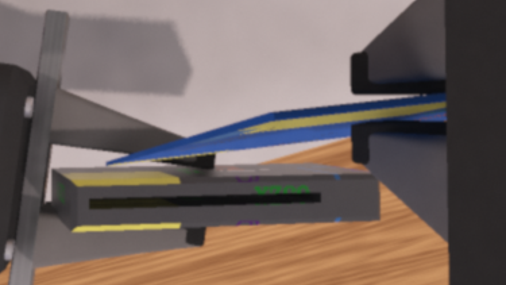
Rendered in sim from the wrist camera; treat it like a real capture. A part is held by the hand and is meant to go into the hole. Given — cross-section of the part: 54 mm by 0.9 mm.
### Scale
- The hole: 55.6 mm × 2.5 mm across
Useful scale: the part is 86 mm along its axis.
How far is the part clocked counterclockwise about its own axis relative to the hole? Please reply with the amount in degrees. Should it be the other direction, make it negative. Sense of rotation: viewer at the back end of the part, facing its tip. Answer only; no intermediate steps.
6
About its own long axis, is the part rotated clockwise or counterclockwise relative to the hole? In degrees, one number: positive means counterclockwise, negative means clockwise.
6
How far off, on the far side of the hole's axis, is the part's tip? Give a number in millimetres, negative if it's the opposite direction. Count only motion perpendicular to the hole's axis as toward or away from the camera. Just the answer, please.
-3.3
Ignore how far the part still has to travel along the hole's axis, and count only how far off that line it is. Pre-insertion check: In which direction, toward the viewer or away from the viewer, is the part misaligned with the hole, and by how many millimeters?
Toward the viewer, 3.3 mm
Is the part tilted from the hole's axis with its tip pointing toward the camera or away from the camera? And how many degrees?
away, 2°
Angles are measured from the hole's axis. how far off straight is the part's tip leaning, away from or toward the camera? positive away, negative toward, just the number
+2°
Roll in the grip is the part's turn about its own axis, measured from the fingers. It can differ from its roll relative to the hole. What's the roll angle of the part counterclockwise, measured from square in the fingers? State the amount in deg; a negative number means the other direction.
6
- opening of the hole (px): (208, 200)
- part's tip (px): (231, 149)
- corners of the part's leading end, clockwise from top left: (112, 161), (342, 133), (343, 137), (112, 165)
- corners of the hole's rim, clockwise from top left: (89, 198), (321, 192), (321, 202), (89, 209)
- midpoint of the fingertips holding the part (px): (379, 107)
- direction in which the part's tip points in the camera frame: [-0.18, 0.14, 0.97]
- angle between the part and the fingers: 7°
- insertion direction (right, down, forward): [-0.19, 0.02, 0.98]
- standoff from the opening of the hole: 15.2 mm
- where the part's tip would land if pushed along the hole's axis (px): (207, 145)
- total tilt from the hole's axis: 7°
